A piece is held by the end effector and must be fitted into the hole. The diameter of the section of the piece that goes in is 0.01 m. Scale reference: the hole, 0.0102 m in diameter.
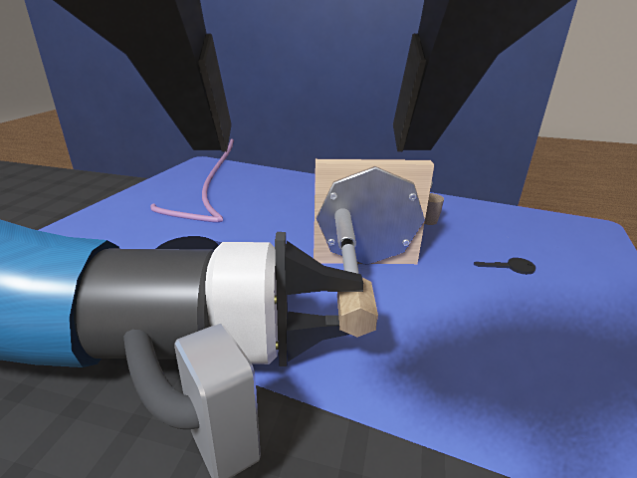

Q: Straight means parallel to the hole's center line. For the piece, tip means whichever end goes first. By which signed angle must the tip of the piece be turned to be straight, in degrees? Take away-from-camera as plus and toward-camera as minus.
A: +4°
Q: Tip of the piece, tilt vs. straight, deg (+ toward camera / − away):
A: 4°
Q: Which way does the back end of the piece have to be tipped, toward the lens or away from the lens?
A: Toward the lens
